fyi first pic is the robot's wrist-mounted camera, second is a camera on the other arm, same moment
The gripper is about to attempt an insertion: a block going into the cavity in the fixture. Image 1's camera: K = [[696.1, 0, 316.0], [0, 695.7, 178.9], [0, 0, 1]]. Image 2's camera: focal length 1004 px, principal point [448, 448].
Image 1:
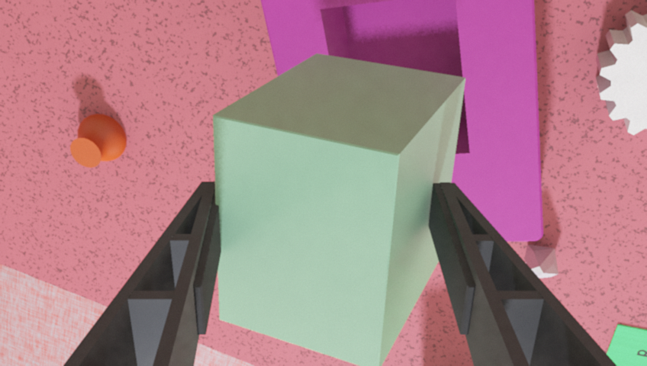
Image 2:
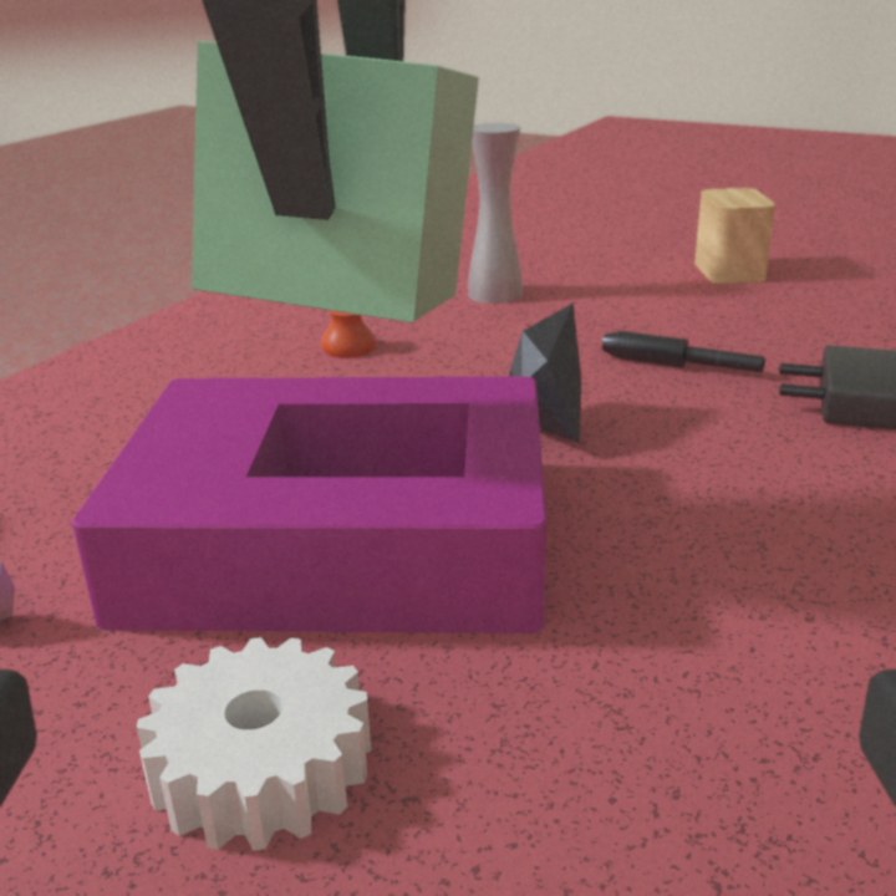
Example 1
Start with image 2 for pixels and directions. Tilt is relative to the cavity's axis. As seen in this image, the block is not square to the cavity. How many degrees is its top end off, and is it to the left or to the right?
8 degrees, to the right

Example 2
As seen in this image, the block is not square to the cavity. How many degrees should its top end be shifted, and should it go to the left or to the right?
8 degrees, to the left

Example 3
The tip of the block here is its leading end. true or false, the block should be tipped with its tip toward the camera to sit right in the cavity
false

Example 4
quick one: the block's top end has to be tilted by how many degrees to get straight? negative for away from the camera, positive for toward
+8°

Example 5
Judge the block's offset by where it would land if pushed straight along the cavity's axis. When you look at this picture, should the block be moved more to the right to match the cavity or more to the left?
right

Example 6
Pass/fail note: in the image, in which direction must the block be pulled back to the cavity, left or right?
Right

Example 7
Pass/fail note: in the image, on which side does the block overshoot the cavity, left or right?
Left

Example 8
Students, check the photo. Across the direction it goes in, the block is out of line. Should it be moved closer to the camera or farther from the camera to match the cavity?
Closer
